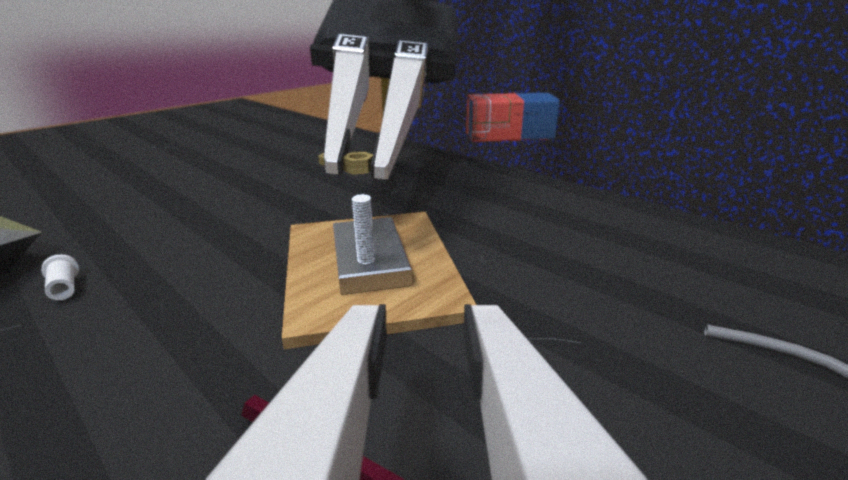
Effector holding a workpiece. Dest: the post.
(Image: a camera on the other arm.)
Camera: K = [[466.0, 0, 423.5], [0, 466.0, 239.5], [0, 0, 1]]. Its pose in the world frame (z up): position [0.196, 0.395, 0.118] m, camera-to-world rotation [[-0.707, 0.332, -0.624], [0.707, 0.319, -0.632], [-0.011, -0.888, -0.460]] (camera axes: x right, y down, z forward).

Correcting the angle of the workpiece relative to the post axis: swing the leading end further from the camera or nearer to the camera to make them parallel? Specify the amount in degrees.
1 deg further
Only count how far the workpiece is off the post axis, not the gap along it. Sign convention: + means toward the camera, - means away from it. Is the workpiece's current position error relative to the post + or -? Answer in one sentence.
The error is -.
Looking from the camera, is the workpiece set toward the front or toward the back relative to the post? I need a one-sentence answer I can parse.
It is set toward the back.
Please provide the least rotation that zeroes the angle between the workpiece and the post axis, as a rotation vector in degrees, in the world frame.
[0, 1, 0]
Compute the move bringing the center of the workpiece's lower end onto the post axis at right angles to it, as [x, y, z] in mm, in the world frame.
[19.3, 26.1, 0.0]
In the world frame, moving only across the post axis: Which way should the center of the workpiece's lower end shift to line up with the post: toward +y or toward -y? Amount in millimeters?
26.1 mm +y
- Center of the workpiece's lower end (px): (359, 169)
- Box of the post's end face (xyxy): [352, 194, 370, 201]
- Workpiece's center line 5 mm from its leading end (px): (358, 159)
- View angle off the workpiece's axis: 72 deg
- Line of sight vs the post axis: 68 deg
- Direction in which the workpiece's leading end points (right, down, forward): [0.01, 0.89, 0.45]
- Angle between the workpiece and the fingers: 68 deg
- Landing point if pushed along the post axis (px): (359, 172)
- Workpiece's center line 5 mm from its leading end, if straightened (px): (358, 159)
